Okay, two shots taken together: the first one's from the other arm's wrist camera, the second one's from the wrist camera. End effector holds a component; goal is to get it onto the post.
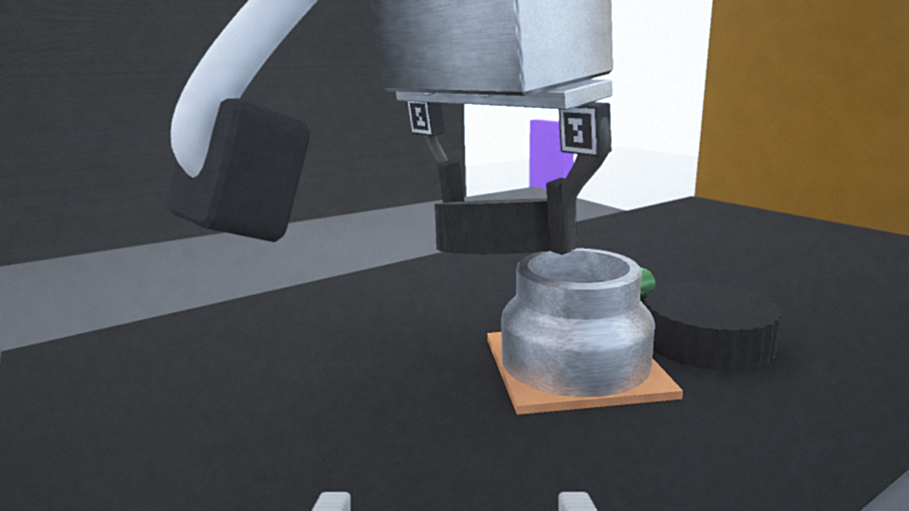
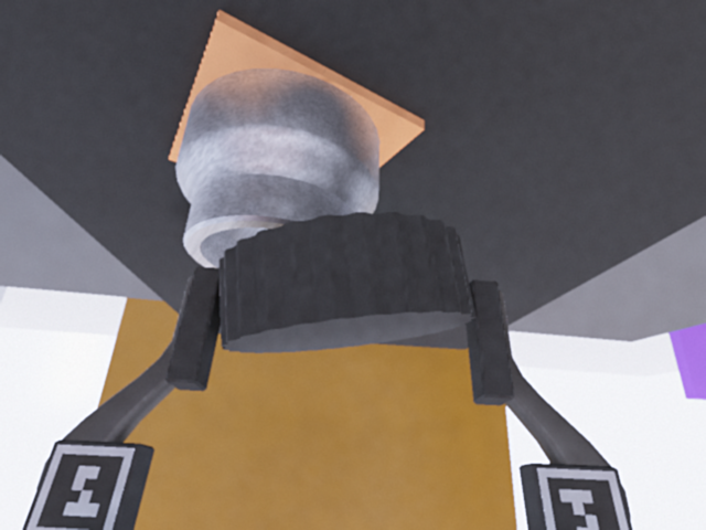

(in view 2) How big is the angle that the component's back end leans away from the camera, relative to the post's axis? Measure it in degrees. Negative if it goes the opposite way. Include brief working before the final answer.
If it were straight, the component would be seen about 67° from end-on
It's seen about 73° from end-on
Its back end leans 73 - 67 = 6° farther from the camera, so its leading end points closer to the camera
Answer: 6
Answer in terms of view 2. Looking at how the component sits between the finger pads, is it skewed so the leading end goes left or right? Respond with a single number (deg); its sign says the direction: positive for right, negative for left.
-9
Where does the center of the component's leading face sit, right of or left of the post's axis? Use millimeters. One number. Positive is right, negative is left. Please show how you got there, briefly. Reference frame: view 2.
Leading end at (341, 260), post at (271, 260)
Gap along the axis ≈ 8.0 mm
Pushed straight on, it lands at (343, 232)
Its miss has a component of 67.7 px right
Scale that way ≈ 3.51 px/mm
Offset = 67.7 / 3.51 = 19.3 mm
Answer: 19.3
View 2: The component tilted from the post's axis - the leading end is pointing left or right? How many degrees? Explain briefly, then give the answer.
Leading end at (341, 260)
10 mm back along its center line: (345, 298)
If it were straight, that would be at (339, 297)
The difference has a component of 7.0 px right
At about 4.02 px/mm, that's 7.0 / 4.02 = 1.7 mm
Its back end leans asin(1.7 / 10) = 10° that way, so its leading end points left
Answer: Left, 10°
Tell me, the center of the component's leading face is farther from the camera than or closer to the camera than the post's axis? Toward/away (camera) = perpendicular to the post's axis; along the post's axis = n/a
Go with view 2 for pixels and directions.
Closer
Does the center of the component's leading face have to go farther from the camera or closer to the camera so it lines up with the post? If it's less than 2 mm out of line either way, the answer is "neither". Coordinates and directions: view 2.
Farther
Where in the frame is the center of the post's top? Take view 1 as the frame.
(578, 265)
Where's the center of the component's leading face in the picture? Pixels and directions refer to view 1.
(505, 246)
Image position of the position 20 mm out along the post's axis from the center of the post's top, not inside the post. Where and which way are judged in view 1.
(579, 219)
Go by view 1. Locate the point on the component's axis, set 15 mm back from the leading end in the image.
(504, 211)
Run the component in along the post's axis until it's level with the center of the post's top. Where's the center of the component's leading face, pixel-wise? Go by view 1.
(505, 264)
